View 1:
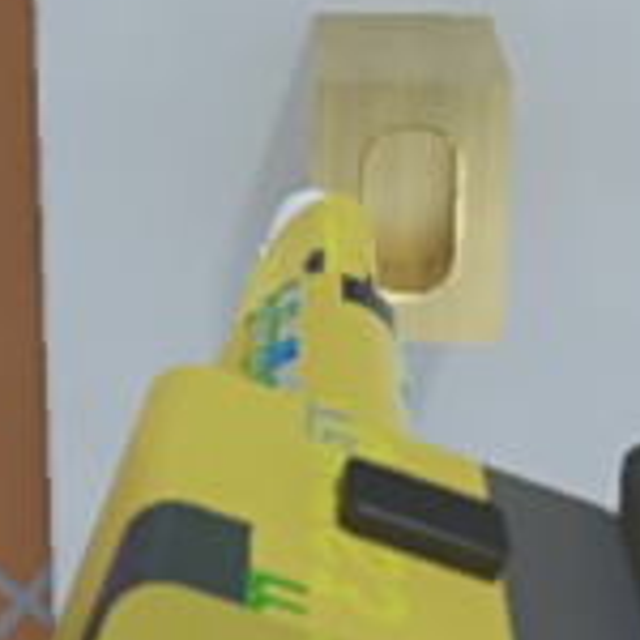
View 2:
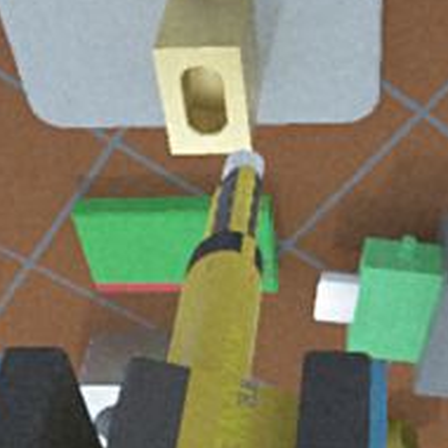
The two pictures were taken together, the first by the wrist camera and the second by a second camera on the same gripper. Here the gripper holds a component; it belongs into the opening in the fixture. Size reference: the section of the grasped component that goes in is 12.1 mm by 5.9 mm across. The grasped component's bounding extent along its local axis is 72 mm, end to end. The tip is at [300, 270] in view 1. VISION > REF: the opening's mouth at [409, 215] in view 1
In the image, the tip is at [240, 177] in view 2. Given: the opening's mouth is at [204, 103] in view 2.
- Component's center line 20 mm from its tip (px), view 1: [298, 389]
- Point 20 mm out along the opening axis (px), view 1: [422, 311]
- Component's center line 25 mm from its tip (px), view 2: [222, 283]
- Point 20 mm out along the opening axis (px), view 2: [187, 173]
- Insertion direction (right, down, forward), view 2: [0.09, -0.79, 0.61]
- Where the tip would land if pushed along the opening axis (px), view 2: [251, 113]
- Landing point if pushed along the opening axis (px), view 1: [301, 185]

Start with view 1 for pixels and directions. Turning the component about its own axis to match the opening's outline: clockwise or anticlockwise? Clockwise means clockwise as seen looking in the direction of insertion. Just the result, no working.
Anticlockwise

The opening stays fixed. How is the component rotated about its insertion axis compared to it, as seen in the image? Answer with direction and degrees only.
clockwise 20 degrees

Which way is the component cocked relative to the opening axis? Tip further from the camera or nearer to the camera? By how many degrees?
0°

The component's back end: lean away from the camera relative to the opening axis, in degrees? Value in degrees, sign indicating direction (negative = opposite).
0

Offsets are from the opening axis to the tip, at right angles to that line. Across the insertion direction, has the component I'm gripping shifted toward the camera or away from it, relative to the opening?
It has shifted toward the camera.

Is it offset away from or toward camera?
Toward
